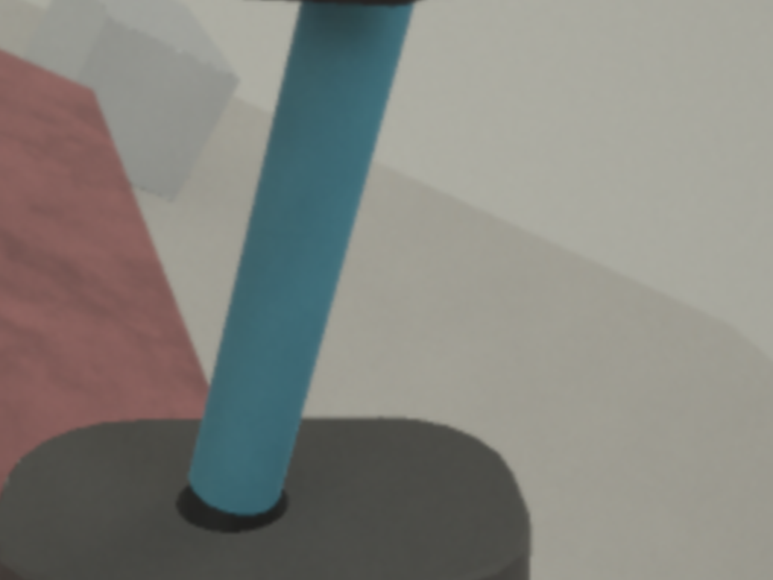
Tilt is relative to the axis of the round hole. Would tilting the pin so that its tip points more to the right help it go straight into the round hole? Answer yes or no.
yes
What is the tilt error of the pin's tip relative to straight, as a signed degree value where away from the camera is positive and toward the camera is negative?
+8°
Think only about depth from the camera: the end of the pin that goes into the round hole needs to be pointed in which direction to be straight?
Toward the camera
